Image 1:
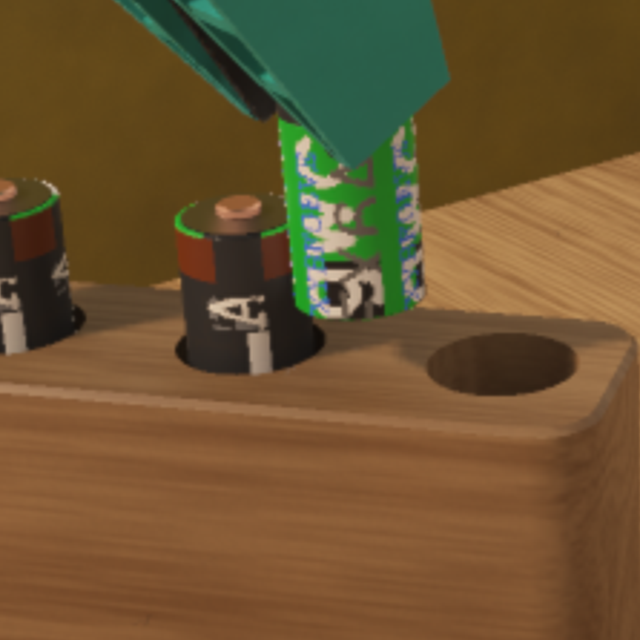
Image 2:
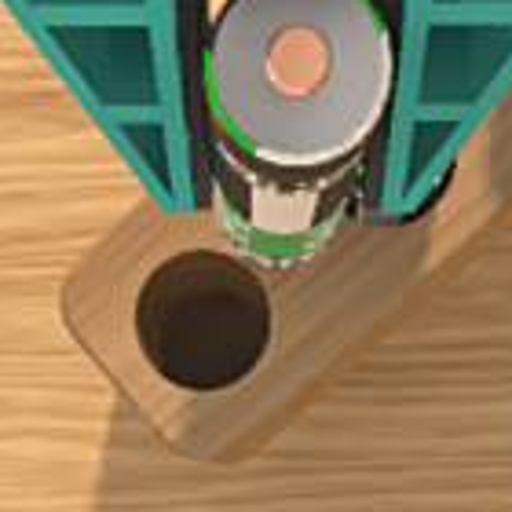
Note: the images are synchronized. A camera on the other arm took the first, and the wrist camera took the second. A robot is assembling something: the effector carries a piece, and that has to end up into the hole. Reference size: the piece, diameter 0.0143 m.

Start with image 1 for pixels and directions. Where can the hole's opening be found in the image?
[502, 363]
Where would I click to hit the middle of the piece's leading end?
[361, 299]
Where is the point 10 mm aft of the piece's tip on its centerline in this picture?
[353, 212]
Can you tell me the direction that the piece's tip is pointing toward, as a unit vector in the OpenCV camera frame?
[0.04, 0.93, 0.37]
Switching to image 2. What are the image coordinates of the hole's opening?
[202, 320]
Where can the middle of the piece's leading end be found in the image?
[278, 204]
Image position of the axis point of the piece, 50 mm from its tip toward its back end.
[298, 64]
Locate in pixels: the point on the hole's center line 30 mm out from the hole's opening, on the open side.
[182, 283]
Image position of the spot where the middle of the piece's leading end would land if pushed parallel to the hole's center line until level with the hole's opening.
[278, 218]
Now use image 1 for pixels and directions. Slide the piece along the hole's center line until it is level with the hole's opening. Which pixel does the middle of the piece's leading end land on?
[365, 364]
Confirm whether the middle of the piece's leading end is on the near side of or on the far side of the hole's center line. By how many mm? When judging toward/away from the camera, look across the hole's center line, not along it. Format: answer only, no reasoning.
Far side, 1.9 mm
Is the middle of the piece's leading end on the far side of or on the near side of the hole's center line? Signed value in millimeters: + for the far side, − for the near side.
1.9
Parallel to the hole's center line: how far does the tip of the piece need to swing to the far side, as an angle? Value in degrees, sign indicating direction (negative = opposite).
2
